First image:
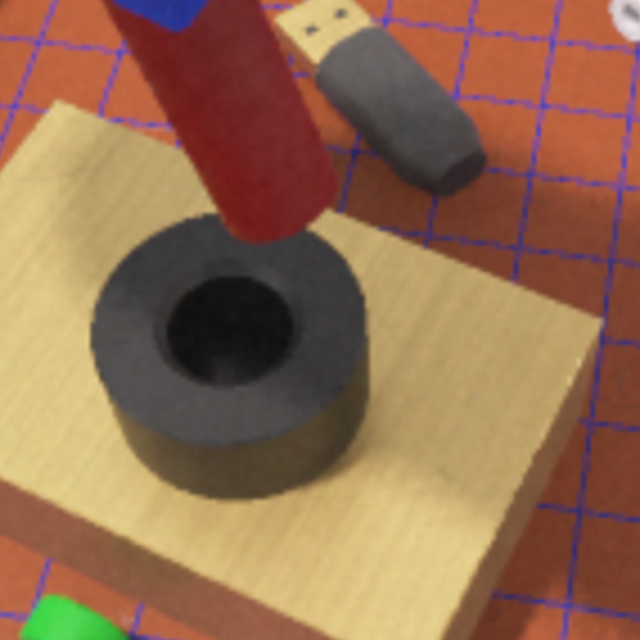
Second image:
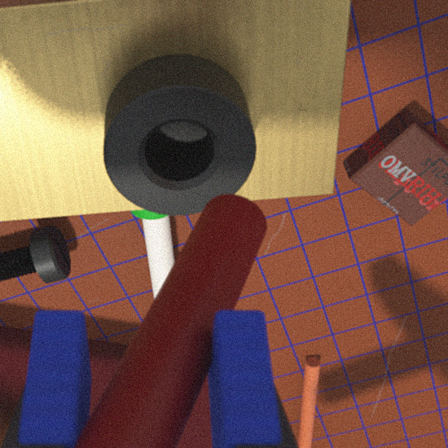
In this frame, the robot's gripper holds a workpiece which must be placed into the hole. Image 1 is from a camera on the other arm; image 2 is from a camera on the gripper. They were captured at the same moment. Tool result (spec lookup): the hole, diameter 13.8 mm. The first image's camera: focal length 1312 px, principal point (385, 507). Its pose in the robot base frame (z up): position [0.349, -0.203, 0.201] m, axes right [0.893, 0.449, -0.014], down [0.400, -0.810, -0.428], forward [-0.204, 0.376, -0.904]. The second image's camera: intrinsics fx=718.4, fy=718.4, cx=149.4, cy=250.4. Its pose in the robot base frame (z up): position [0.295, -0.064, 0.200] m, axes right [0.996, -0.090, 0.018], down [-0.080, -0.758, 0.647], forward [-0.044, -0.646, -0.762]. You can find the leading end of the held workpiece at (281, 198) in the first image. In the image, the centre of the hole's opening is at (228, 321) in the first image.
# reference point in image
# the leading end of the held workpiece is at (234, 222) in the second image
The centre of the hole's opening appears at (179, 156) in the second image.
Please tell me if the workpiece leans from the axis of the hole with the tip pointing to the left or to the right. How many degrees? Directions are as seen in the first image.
15.3° right
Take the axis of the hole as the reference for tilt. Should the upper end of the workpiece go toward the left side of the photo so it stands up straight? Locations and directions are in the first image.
No
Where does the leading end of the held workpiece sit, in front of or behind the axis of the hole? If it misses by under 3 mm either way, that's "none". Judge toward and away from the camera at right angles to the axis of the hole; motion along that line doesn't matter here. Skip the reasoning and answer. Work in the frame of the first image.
In front
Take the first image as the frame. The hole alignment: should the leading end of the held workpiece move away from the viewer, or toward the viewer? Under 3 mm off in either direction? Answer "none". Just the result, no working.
Away
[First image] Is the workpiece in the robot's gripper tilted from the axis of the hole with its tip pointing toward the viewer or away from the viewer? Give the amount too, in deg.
15.9° toward
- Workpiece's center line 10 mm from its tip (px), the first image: (236, 109)
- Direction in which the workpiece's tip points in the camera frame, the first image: [0.32, 0.58, 0.74]
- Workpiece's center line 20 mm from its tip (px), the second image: (198, 297)
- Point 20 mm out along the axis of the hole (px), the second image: (185, 218)
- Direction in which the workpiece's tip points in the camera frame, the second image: [0.36, -0.59, 0.72]
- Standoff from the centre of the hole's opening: 24 mm
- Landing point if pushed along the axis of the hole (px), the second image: (221, 146)
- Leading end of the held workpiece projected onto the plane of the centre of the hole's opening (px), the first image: (300, 340)
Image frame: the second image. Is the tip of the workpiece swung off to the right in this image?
Yes.
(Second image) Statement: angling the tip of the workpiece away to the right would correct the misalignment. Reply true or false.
false
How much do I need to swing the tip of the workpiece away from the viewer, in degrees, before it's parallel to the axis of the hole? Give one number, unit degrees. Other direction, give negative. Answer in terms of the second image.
-4.6
